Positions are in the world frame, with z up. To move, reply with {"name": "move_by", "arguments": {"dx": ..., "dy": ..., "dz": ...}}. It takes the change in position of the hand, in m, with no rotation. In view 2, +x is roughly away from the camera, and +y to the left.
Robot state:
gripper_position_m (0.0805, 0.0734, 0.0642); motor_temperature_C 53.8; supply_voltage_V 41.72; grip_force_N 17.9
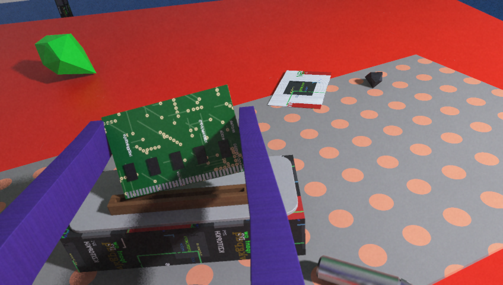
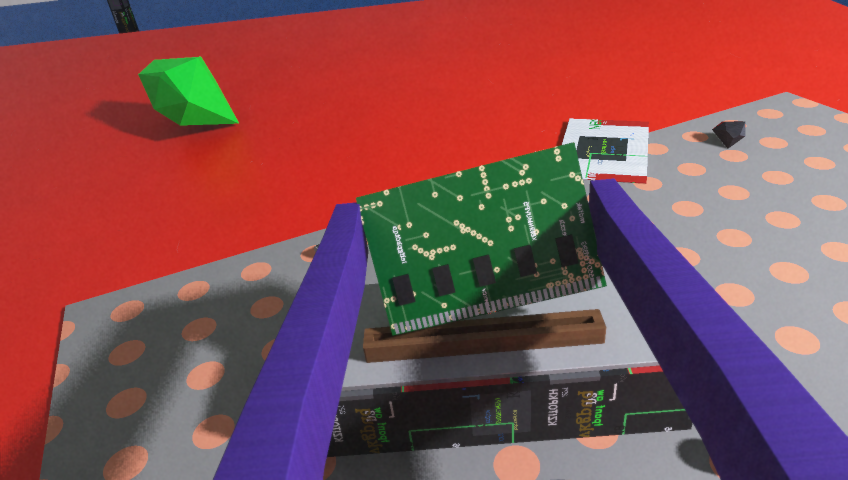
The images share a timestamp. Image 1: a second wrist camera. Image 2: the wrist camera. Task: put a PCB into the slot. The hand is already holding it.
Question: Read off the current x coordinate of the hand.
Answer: 0.0805 m

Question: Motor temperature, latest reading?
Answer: 53.8 C

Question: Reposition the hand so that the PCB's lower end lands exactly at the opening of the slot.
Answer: {"name": "move_by", "arguments": {"dx": -0.0013, "dy": 0.0056, "dz": -0.0062}}
